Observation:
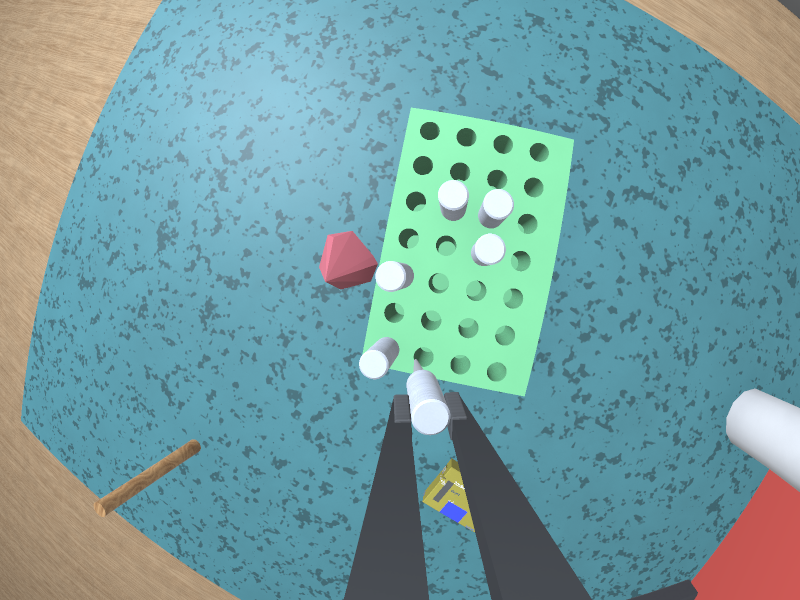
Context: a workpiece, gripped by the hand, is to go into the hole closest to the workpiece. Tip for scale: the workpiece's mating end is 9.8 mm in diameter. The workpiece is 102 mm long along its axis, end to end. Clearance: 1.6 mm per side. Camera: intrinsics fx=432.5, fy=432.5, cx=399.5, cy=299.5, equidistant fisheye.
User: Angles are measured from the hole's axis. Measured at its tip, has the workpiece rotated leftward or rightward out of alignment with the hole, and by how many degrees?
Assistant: Leftward, 9°
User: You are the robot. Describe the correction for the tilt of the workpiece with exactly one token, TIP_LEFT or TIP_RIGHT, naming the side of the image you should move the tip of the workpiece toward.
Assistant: TIP_RIGHT
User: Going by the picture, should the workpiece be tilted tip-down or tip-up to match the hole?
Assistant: tip-down
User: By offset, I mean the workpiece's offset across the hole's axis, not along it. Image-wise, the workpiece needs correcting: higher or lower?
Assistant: Higher
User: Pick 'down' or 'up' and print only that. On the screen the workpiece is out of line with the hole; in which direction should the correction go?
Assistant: up
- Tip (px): (415, 360)
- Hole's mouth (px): (423, 357)
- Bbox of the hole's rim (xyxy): [413, 347, 433, 366]
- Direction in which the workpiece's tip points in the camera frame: [-0.03, -0.10, 0.99]
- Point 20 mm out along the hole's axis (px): (421, 363)
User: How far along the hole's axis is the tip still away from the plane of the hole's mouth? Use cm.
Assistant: Can't tell exactly when looking along the axis: roughly 0.00 to 1.60 cm. A look from the side would settle it.
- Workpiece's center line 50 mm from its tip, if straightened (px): (407, 379)
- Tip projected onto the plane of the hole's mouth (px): (416, 359)
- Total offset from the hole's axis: 0.52 cm
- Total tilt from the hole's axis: 9 degrees
